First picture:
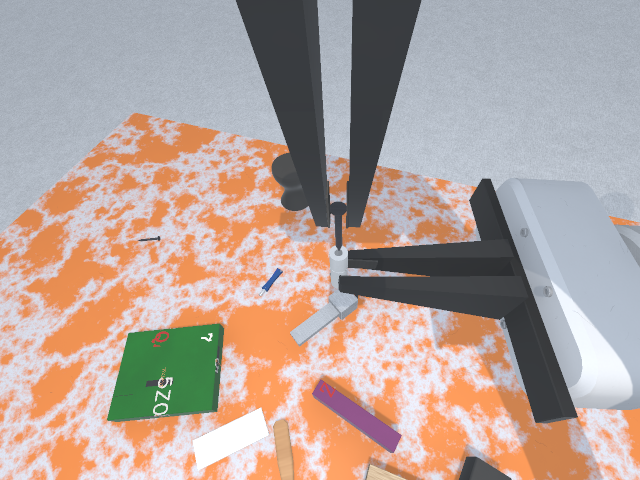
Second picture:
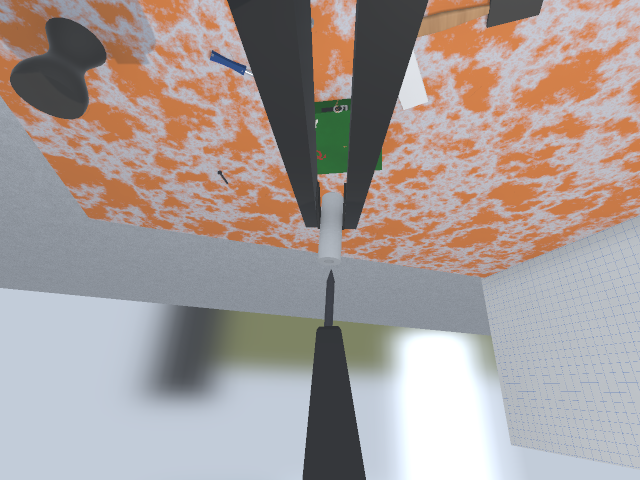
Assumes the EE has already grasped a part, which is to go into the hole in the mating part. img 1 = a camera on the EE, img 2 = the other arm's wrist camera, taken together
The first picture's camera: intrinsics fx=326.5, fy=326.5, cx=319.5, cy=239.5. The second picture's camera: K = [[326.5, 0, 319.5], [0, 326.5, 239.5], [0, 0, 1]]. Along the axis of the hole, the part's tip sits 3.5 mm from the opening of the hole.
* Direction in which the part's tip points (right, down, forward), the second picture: [0.06, -0.90, 0.42]
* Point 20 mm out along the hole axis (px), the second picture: [326, 310]
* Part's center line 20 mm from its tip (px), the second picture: [328, 320]
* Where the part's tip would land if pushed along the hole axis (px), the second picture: [331, 261]
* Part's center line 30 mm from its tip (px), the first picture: [338, 210]

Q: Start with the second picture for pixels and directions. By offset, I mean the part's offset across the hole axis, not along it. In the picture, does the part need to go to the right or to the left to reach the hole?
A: It needs to go to the left.

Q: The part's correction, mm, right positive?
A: -1 mm
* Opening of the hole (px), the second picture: [329, 261]
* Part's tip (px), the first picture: [339, 250]
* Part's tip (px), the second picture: [331, 269]
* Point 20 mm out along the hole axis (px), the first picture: [337, 228]

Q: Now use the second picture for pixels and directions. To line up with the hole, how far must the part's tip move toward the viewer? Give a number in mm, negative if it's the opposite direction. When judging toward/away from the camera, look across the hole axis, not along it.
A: 0
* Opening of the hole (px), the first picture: [338, 252]
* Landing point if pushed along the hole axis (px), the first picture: [339, 254]

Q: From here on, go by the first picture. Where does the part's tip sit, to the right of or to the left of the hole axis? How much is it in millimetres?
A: 0 mm
